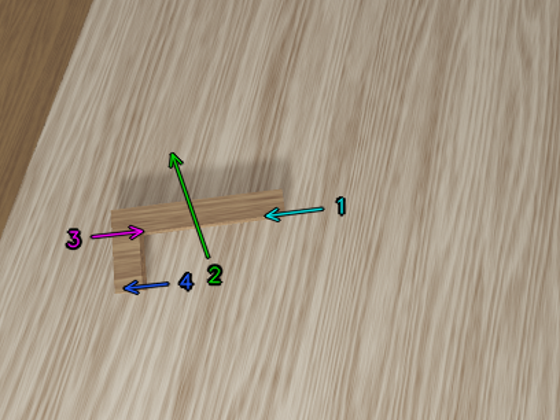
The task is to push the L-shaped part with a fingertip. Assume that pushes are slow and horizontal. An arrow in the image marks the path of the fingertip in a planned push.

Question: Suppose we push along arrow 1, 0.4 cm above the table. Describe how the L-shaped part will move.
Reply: It slides along with almost no turn.

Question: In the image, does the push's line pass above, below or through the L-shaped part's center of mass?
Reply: Through it

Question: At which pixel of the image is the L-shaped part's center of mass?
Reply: [183, 225]

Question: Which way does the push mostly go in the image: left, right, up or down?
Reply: left
